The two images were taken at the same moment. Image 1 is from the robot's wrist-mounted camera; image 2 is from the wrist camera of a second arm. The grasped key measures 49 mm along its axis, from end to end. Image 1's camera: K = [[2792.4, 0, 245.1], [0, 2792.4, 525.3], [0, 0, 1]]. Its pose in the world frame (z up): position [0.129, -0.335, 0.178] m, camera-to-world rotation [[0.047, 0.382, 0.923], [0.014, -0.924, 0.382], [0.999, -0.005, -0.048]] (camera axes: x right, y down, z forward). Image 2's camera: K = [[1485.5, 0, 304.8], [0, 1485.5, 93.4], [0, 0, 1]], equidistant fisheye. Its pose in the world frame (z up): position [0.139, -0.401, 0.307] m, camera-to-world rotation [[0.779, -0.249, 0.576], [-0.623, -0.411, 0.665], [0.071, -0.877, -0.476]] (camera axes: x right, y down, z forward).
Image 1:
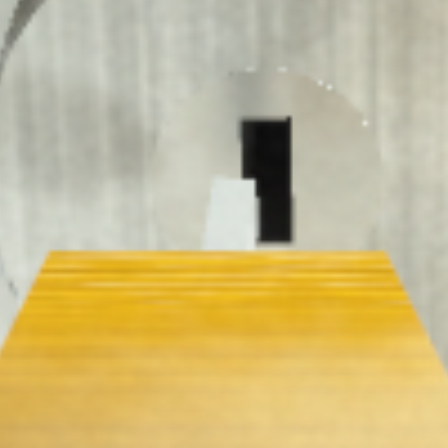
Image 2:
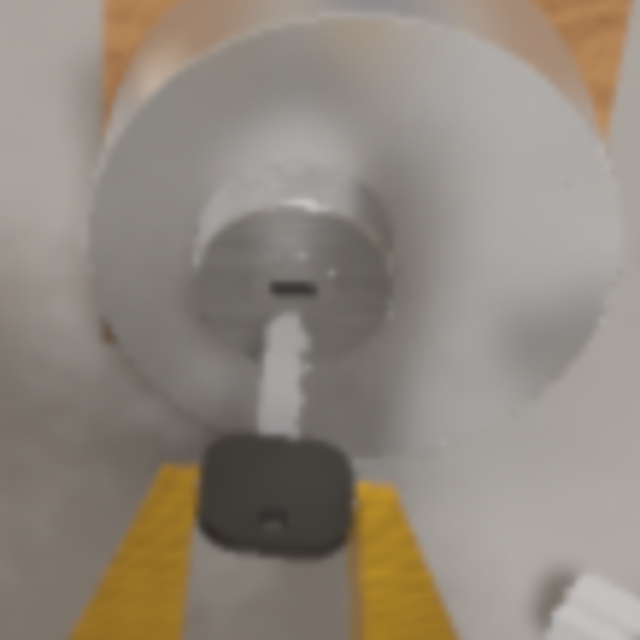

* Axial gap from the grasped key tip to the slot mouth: 5.9 mm
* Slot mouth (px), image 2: (293, 289)
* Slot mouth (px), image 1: (267, 181)
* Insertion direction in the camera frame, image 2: [0.01, -0.48, 0.88]
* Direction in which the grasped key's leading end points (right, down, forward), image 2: [0.05, -0.47, 0.88]
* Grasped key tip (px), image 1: (236, 220)
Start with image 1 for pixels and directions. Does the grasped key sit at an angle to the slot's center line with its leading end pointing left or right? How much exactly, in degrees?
0°
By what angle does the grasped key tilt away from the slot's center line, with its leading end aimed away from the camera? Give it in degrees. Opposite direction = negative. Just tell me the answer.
+2
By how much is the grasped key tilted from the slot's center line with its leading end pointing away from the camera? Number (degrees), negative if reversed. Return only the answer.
+2
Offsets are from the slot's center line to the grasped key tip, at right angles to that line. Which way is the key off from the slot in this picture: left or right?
left
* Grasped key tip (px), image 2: (291, 319)
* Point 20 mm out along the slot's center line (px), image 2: (290, 370)
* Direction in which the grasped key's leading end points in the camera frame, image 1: [0.04, -0.44, 0.90]
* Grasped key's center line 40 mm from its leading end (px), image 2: (275, 501)
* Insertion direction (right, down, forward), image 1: [0.04, -0.47, 0.88]
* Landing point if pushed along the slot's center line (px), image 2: (292, 296)
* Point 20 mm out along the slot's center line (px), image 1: (253, 332)
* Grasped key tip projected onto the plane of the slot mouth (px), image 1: (241, 179)
